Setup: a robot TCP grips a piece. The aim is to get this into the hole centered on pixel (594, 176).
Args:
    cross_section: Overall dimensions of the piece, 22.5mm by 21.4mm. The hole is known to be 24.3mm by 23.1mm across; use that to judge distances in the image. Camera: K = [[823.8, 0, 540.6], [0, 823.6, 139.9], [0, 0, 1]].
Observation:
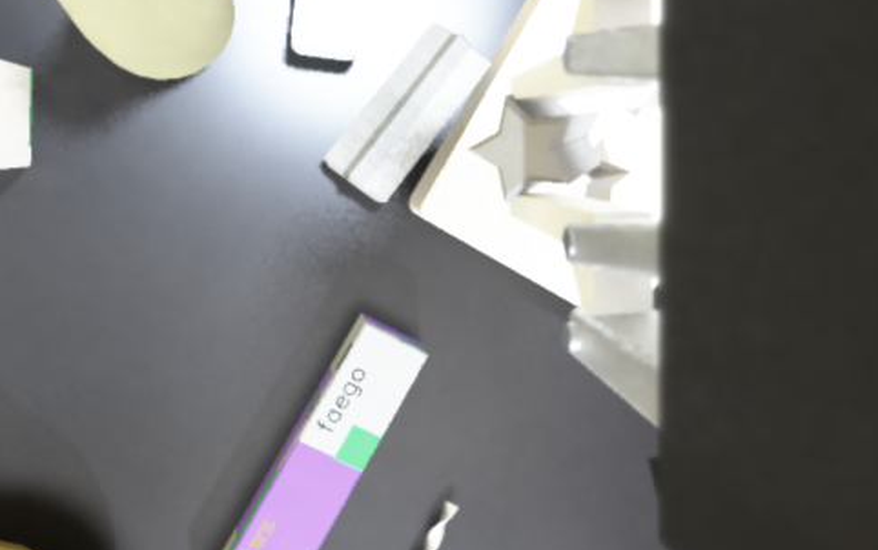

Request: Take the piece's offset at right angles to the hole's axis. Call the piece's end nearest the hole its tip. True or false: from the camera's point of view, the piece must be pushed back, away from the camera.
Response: True

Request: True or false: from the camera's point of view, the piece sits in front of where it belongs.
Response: True

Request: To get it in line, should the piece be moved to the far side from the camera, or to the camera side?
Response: To the far side from the camera, 19.9 mm.

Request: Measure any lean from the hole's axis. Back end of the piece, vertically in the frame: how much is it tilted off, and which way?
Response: 5°, down

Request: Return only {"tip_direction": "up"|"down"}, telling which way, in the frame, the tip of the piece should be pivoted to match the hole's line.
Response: {"tip_direction": "down"}

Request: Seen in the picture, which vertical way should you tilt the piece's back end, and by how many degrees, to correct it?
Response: Up, 5°

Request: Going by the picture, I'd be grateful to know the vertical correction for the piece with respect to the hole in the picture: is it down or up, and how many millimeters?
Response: Down, 10.9 mm

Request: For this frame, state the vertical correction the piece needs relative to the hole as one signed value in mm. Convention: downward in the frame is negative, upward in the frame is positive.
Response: -10.9 mm

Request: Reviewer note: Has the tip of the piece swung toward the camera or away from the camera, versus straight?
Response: The tip has swung 28° away from the camera.
